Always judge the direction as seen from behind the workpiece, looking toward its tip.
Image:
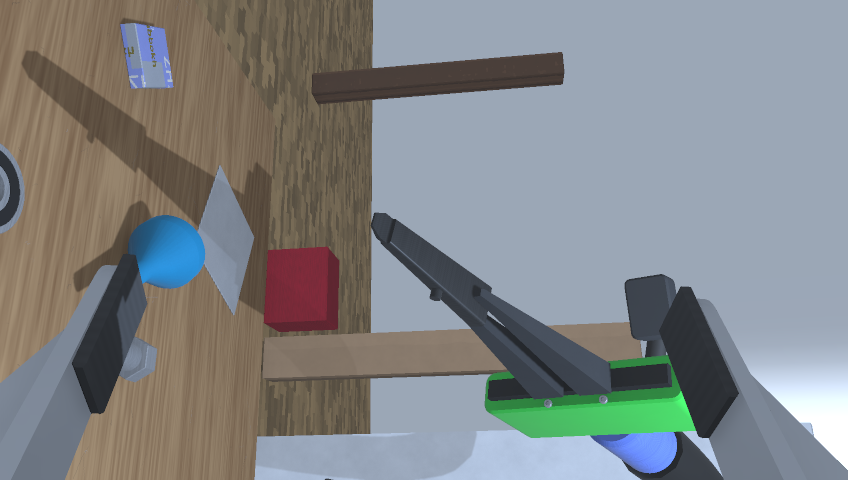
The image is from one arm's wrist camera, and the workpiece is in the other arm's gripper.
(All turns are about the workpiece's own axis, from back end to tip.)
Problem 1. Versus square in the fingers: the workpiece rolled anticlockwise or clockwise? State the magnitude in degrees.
Anticlockwise, 6.6°
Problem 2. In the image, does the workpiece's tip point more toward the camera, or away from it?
Toward
